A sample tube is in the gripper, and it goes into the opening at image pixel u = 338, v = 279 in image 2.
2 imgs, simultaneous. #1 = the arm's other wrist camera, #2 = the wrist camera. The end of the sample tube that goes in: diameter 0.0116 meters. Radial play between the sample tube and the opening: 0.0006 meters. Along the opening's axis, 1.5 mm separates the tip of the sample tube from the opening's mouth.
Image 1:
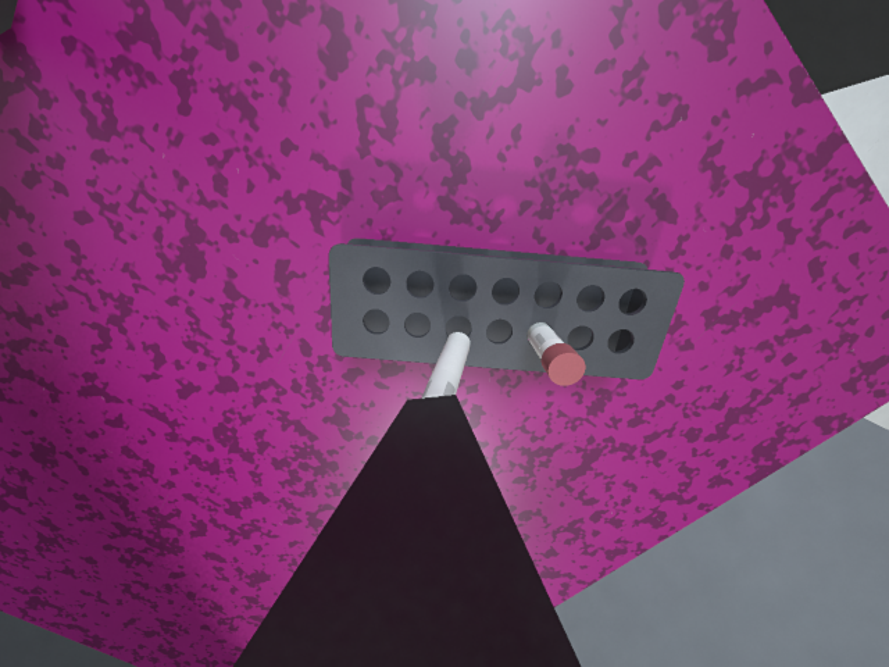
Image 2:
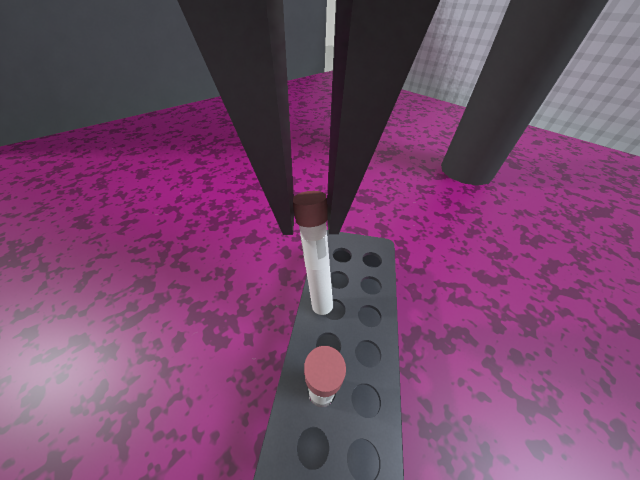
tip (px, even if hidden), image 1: [458, 341]
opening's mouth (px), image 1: [417, 325]
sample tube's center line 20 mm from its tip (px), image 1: [450, 364]
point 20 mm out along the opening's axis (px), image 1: [414, 340]
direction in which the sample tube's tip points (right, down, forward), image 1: [0.23, -0.47, 0.85]
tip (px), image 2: [322, 307]
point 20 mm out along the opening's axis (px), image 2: [341, 259]
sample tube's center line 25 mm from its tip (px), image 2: [318, 273]
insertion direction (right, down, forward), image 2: [-0.01, 0.67, 0.74]
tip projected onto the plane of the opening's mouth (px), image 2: [322, 308]
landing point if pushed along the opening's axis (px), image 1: [458, 340]

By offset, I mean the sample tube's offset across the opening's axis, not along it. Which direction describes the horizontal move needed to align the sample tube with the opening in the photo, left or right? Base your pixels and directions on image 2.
Right

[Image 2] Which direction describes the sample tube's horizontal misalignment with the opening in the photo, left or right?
Left

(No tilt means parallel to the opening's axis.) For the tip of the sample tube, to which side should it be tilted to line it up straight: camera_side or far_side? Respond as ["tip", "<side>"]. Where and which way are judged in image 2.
["tip", "far_side"]

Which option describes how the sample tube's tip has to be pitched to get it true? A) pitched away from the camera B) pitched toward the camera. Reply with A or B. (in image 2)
A

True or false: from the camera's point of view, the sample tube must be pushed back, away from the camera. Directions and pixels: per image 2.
True

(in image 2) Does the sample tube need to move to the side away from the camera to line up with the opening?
Yes

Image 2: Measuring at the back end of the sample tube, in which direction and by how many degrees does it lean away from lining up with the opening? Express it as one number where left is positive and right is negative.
+8°

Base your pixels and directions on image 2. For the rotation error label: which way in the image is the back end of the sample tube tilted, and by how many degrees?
Left, 8°
